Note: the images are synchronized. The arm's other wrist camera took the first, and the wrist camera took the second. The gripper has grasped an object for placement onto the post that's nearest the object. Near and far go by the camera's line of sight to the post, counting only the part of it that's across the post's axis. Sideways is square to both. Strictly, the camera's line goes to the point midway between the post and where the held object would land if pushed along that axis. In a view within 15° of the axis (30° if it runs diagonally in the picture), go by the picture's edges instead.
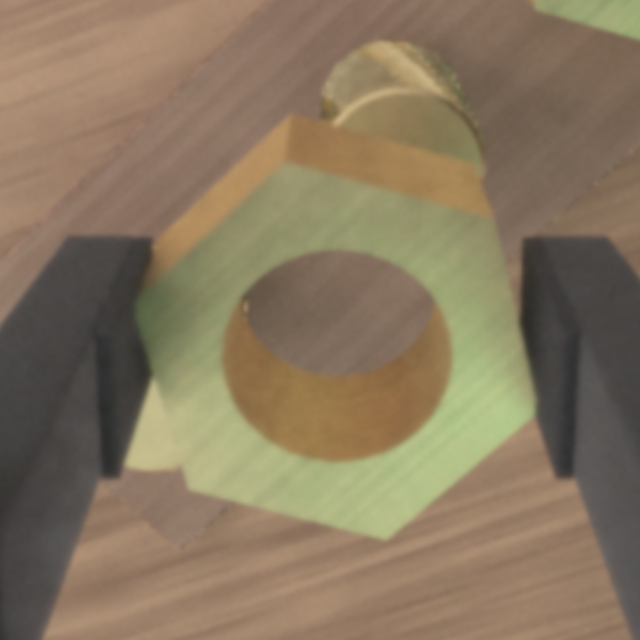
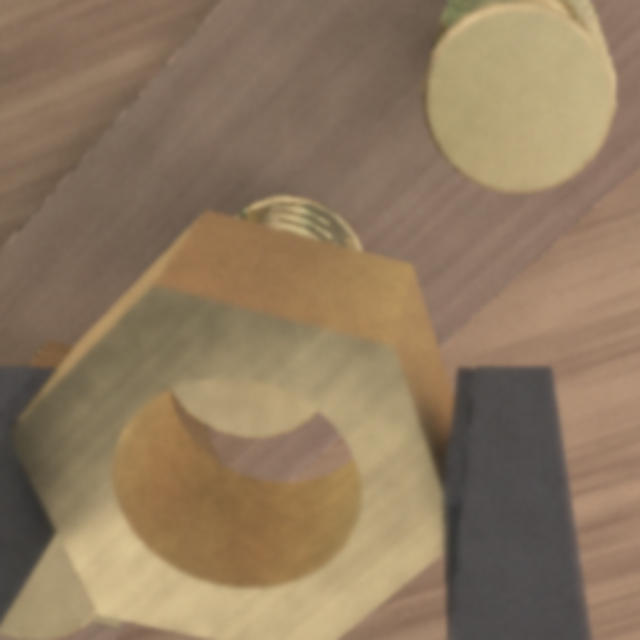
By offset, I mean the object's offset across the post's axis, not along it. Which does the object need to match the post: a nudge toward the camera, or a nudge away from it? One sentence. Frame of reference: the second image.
It needs a nudge away from the camera.

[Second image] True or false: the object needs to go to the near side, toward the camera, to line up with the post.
False

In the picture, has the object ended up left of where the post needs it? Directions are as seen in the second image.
No

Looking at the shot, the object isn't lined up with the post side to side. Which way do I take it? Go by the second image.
Left

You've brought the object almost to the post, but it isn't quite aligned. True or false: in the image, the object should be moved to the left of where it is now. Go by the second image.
True
